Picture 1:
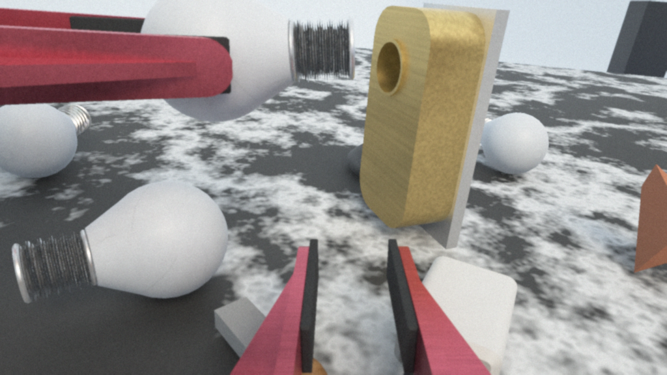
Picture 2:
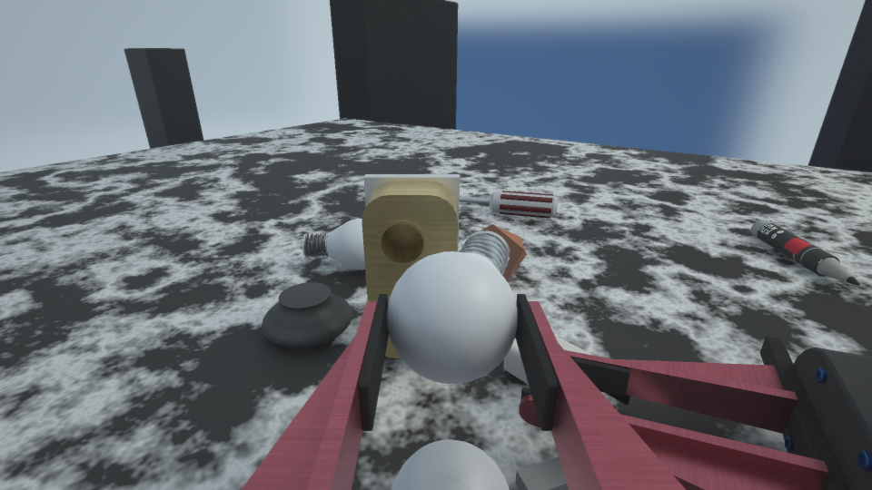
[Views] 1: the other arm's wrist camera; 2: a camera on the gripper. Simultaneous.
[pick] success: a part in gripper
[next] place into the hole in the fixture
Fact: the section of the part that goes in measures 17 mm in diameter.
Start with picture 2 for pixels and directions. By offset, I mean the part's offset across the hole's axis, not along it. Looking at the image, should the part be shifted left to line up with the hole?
Yes

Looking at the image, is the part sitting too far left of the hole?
No

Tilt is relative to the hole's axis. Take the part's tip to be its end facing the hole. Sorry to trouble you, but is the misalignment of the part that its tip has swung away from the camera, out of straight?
No

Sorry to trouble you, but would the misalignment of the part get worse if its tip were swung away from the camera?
No

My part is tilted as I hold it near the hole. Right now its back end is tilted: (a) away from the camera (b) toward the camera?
a

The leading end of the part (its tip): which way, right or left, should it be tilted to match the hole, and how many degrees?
Left, 21°

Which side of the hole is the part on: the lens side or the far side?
the lens side
